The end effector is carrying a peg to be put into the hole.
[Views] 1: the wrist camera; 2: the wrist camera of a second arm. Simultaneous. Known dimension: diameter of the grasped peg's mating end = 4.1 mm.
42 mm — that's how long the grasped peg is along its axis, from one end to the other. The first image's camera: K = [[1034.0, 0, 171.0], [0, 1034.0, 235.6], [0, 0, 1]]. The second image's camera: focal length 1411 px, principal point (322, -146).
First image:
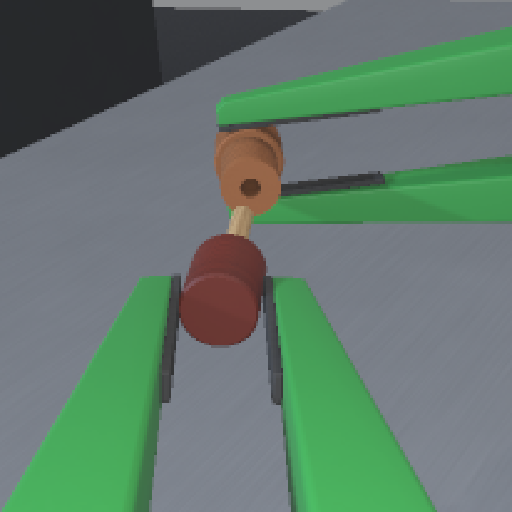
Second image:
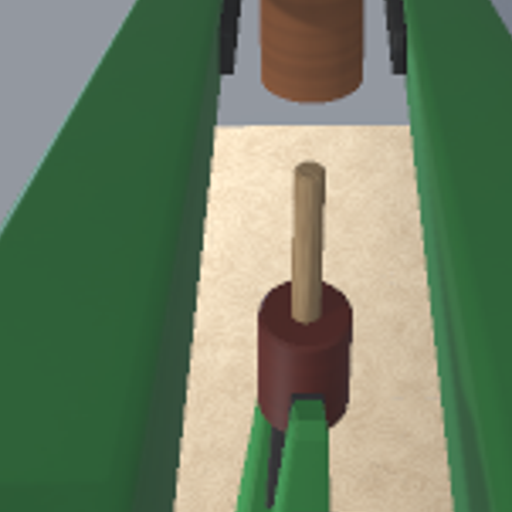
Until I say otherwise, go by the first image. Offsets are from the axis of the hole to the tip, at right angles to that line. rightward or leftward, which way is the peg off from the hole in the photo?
leftward
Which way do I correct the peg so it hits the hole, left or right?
right
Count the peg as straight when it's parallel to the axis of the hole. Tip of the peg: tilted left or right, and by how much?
Right by 6.0°
